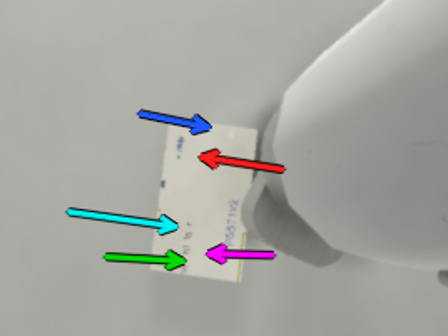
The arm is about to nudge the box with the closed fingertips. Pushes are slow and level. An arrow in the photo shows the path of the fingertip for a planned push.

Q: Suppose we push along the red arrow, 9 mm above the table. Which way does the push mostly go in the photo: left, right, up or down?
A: left

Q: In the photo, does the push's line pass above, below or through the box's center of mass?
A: Above it

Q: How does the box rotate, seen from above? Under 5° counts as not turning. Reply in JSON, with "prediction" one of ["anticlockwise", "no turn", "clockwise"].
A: {"prediction": "anticlockwise"}
